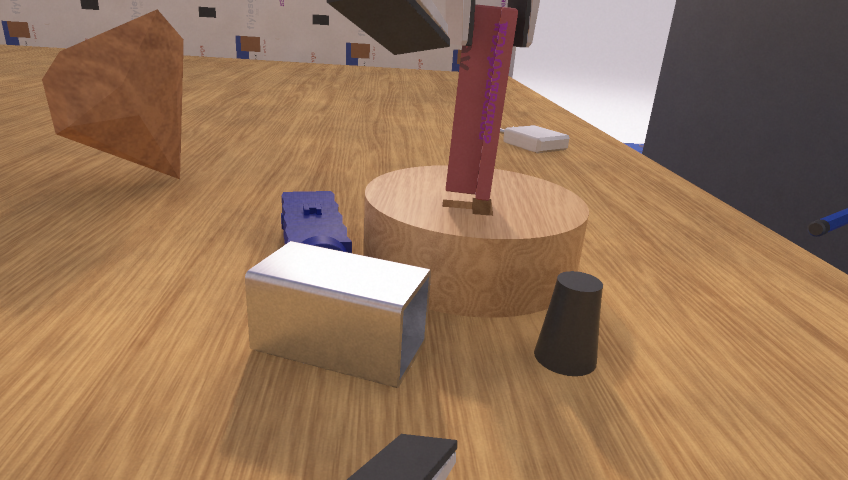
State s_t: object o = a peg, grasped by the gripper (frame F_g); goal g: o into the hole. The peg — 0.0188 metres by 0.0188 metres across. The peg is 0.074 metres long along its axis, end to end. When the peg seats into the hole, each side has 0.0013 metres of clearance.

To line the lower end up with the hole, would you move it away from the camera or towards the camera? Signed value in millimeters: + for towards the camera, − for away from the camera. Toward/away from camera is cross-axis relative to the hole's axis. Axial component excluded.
2.3
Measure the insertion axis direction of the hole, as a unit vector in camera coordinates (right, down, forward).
[-0.06, 0.92, 0.39]
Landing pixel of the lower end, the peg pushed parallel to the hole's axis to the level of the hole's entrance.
(466,203)
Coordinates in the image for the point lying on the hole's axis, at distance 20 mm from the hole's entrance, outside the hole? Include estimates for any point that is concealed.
(471,159)
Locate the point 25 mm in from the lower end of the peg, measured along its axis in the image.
(474,134)
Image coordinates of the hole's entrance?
(467,205)
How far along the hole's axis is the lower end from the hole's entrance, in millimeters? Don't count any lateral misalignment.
5.3 mm
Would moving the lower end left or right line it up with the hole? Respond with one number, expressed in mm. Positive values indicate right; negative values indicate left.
0.6
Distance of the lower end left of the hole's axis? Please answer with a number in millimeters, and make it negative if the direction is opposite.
0.6
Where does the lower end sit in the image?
(467,191)
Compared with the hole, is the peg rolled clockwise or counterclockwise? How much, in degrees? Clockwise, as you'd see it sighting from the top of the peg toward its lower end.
1 deg clockwise
